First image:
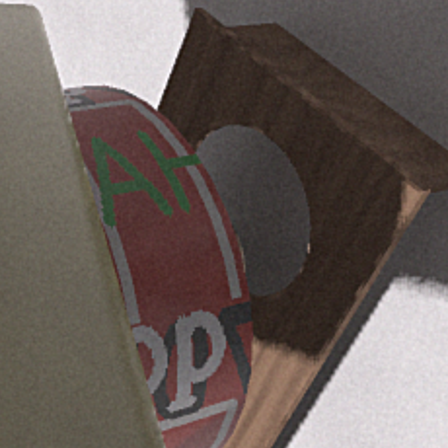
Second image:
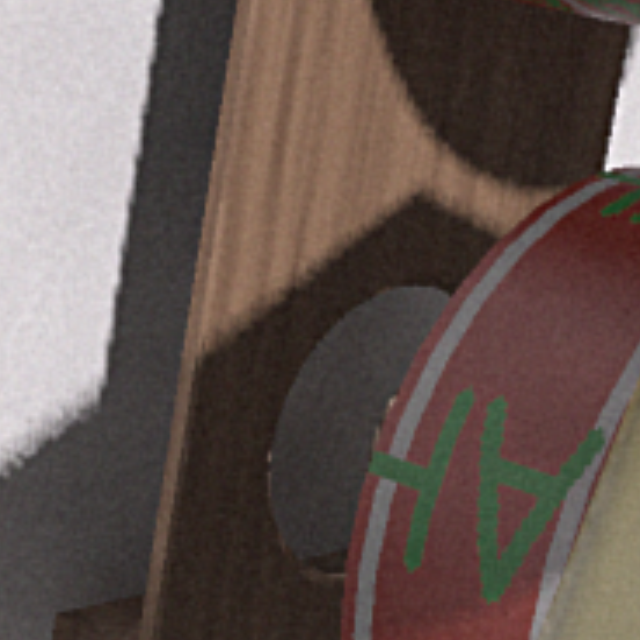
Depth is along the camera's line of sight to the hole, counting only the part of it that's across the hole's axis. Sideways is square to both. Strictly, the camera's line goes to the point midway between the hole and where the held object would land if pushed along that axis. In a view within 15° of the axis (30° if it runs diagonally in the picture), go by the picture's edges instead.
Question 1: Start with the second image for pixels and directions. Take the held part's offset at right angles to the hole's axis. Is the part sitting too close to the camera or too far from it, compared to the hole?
Too close
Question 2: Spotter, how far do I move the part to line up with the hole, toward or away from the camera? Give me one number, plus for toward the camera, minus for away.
-6 mm
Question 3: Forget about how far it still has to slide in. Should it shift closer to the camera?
No
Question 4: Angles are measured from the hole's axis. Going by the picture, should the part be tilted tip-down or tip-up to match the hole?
tip-up
